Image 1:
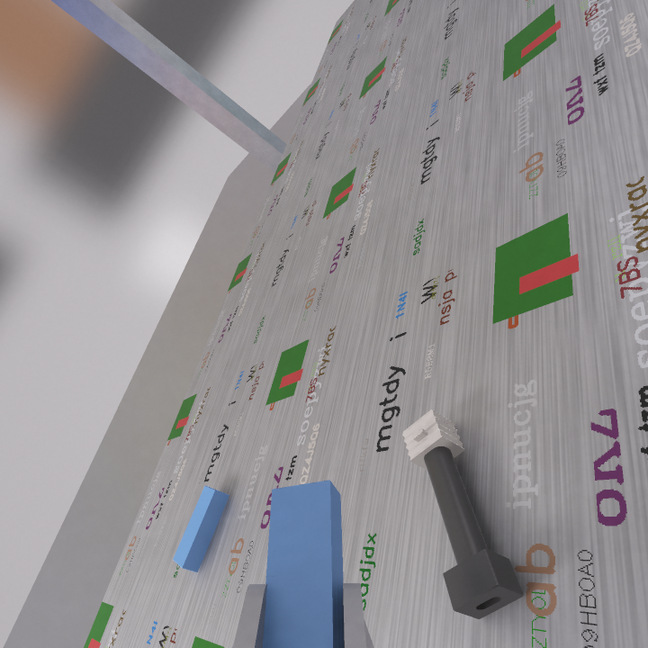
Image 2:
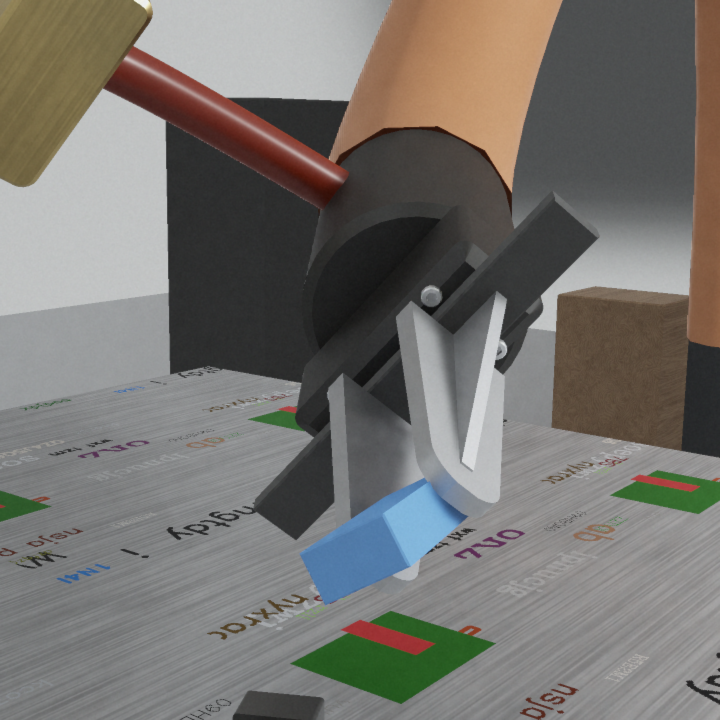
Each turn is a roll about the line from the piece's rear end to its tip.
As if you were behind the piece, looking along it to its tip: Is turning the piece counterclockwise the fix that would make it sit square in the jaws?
No
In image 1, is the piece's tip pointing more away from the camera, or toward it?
Away
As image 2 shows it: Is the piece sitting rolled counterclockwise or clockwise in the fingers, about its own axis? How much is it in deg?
Clockwise, 16.9 degrees
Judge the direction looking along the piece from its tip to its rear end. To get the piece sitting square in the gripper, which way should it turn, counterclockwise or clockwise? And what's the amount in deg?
Counterclockwise, 16.9 degrees
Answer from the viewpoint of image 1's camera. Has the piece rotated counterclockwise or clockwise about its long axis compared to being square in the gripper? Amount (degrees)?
Counterclockwise, 16.9 degrees
